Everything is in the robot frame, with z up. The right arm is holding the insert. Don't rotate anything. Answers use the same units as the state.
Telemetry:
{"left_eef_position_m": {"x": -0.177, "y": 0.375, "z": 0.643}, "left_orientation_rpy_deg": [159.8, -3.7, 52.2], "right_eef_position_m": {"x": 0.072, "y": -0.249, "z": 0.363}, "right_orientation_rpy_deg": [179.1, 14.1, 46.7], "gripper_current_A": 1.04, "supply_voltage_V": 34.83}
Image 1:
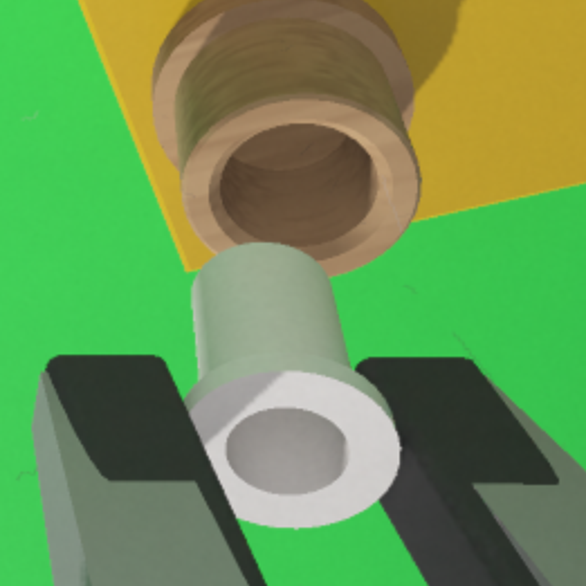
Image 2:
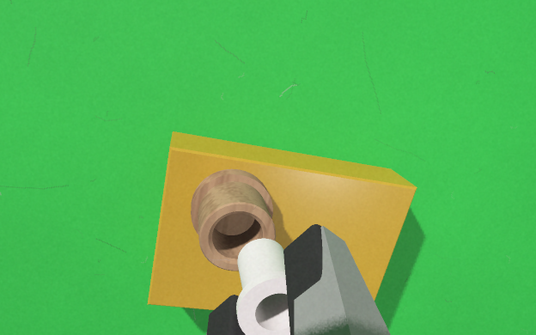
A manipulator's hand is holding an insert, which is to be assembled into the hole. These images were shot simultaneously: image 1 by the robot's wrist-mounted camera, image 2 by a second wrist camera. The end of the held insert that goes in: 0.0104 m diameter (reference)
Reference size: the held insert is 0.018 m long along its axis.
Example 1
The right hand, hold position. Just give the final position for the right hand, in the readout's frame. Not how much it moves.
{"x": 0.072, "y": -0.249, "z": 0.363}
